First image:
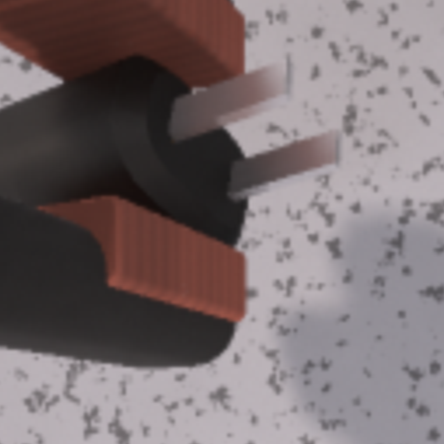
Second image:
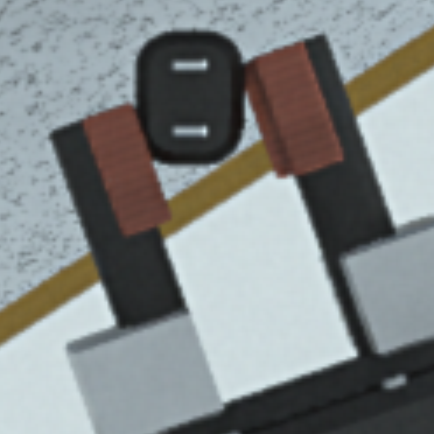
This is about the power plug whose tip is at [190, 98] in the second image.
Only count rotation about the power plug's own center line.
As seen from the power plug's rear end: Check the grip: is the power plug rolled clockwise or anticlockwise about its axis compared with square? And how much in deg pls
anticlockwise, 19°

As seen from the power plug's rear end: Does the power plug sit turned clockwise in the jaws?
no

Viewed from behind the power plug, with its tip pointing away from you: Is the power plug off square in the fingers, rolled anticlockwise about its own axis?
yes

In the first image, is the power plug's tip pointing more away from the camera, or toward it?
toward
